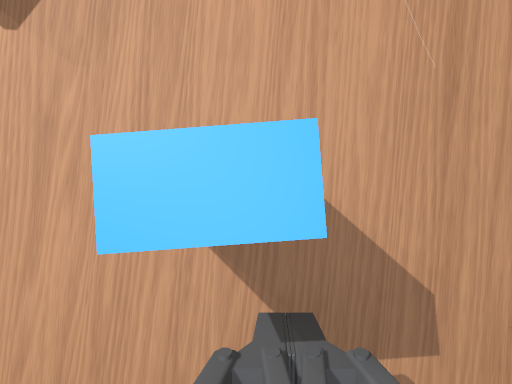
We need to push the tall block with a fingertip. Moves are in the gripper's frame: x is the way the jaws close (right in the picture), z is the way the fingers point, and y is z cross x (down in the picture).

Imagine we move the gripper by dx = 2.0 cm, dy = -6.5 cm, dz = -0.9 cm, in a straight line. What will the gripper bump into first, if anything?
The tall block

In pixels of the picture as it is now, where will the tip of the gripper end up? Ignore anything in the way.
[348, 179]
